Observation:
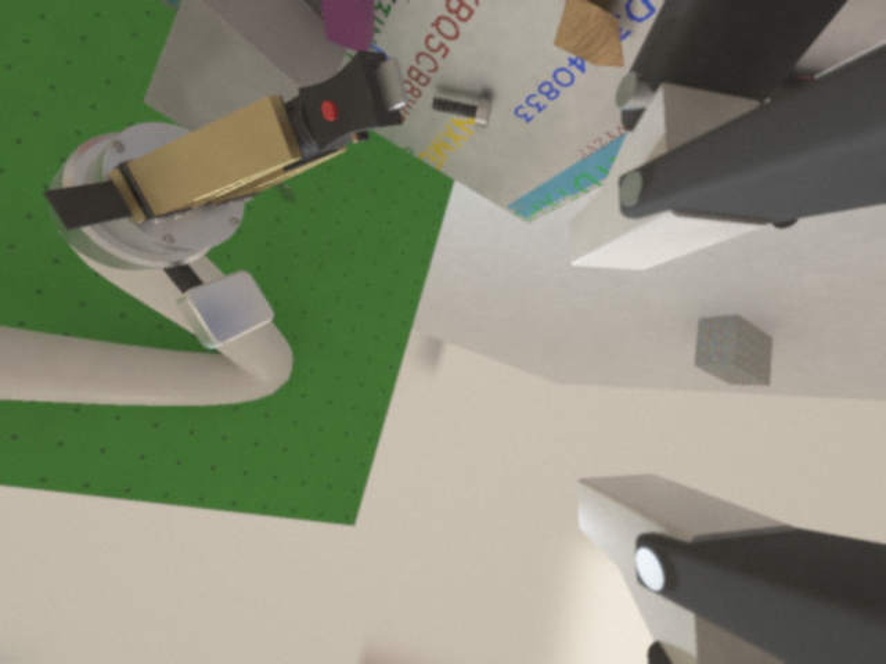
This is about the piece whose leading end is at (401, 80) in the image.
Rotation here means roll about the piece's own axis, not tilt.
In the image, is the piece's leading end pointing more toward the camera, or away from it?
toward
